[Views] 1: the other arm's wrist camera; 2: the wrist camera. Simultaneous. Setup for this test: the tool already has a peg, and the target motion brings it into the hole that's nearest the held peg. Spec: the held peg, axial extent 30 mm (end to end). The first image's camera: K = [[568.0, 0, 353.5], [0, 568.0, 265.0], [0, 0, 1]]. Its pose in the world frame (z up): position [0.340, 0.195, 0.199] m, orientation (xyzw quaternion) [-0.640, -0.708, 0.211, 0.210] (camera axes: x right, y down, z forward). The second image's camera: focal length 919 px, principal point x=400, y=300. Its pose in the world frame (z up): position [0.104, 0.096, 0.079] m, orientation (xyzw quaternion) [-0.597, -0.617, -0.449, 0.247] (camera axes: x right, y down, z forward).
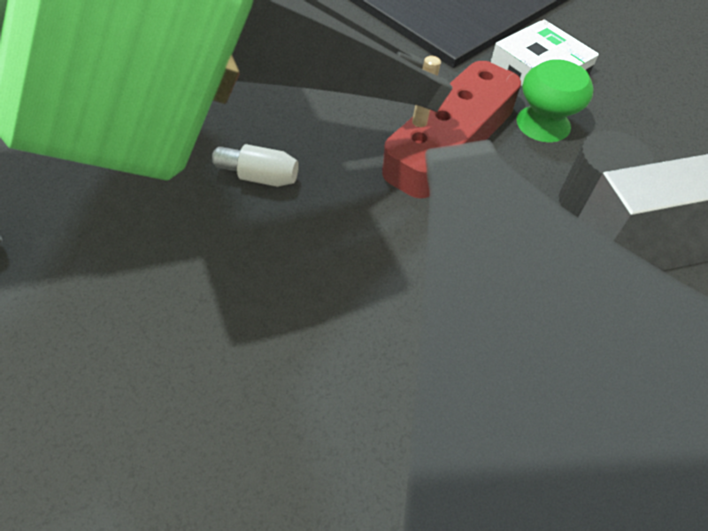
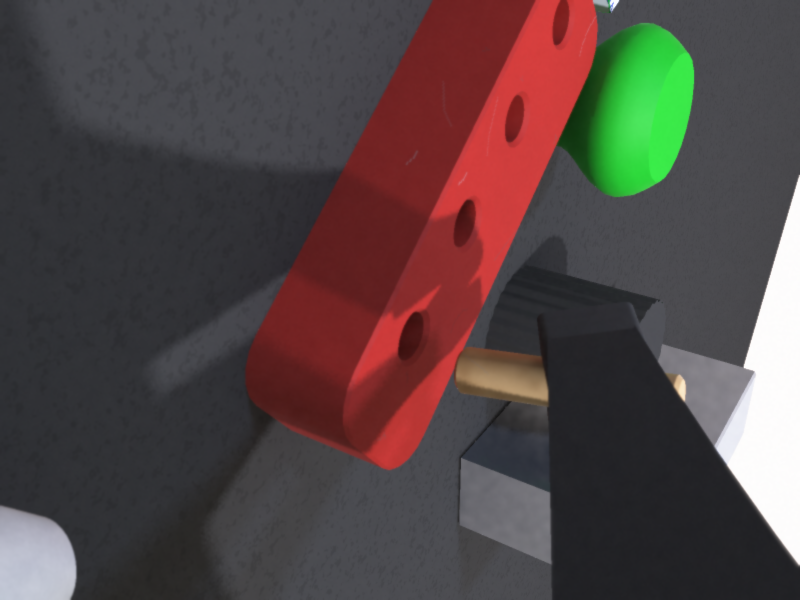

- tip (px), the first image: x=419, y=123
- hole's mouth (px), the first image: x=419, y=136
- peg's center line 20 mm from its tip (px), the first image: x=428, y=82
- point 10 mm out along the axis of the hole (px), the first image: x=422, y=119
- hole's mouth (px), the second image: x=414, y=337
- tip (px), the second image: x=461, y=369
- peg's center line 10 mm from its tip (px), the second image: x=528, y=379
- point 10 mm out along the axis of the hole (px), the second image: x=474, y=357
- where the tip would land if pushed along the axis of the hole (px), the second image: x=407, y=351
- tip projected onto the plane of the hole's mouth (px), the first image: x=416, y=139
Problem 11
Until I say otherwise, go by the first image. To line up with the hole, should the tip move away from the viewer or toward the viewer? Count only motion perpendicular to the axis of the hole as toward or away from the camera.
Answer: away
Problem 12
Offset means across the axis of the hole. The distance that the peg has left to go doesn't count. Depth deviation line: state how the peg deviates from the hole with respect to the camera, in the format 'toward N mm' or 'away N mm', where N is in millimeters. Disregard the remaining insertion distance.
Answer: toward 2.0 mm
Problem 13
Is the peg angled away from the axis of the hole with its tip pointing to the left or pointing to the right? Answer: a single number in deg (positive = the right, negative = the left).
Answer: -2.6
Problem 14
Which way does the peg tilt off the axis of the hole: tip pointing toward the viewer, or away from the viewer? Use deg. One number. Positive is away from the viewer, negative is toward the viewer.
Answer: -9.2
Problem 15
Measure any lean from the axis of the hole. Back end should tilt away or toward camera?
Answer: toward
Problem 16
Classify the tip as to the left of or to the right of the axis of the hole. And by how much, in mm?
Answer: left, 1.1 mm
